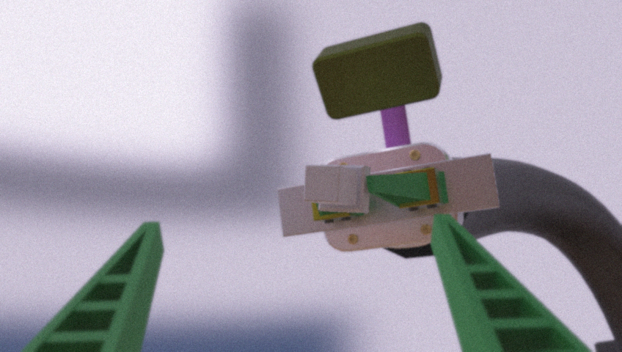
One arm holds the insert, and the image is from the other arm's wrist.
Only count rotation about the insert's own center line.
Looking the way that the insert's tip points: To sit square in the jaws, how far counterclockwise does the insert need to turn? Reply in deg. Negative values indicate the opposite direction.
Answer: -10
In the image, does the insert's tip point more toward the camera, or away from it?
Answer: Toward
